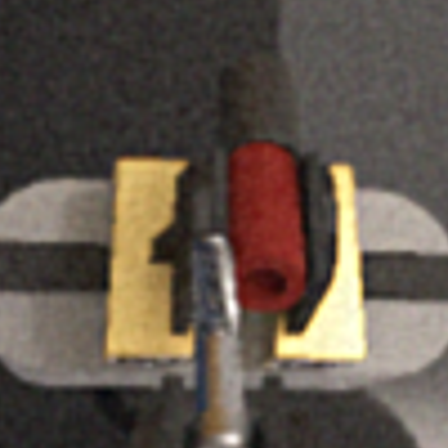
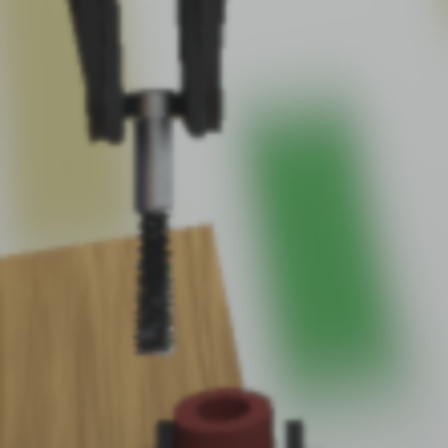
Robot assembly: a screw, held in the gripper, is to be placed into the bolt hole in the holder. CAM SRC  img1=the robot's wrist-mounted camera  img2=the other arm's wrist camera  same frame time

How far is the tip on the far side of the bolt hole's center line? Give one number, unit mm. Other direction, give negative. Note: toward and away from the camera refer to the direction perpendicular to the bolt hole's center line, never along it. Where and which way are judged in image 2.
10.8

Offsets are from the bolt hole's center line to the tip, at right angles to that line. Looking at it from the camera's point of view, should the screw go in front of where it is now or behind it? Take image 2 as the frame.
front

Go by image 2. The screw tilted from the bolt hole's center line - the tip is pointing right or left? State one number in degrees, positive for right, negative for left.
-2.5

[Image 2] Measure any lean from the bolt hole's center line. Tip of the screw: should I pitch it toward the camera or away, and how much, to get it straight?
Away, 11.5°

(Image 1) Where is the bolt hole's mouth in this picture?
(264, 284)

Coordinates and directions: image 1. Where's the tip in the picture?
(211, 253)

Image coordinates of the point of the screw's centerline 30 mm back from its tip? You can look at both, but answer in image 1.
(220, 427)

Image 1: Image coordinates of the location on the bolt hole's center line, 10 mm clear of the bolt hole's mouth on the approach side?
(267, 343)

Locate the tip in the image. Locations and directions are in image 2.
(154, 352)

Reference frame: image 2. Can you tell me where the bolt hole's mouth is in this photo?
(222, 408)

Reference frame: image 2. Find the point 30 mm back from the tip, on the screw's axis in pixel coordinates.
(153, 132)

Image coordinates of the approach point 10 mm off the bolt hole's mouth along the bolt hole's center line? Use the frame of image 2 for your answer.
(218, 326)

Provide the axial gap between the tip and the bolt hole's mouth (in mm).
3.8 mm

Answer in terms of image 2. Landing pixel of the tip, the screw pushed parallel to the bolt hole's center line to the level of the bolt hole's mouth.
(156, 381)

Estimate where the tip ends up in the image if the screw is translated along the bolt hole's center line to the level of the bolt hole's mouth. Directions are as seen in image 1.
(211, 232)

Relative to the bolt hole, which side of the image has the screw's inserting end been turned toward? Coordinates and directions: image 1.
Left

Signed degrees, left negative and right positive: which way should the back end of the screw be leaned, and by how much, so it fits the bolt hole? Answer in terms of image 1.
-3.1°

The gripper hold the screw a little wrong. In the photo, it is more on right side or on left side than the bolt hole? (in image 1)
Left side
